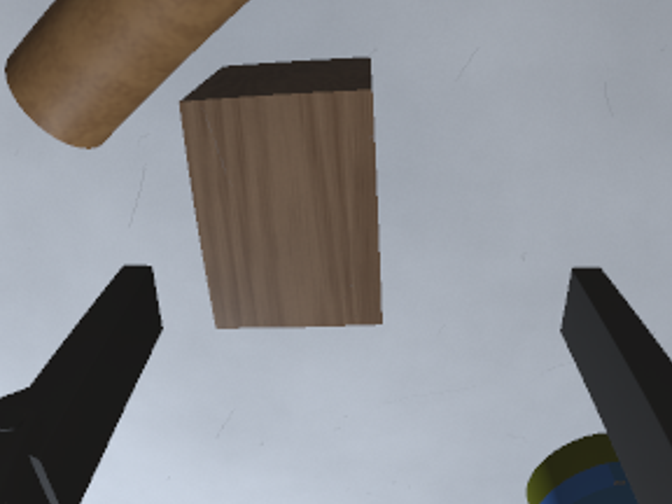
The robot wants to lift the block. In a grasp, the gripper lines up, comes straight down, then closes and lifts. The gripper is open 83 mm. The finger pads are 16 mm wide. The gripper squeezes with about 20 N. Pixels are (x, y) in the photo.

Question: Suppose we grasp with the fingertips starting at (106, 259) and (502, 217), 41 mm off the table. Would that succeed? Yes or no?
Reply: No
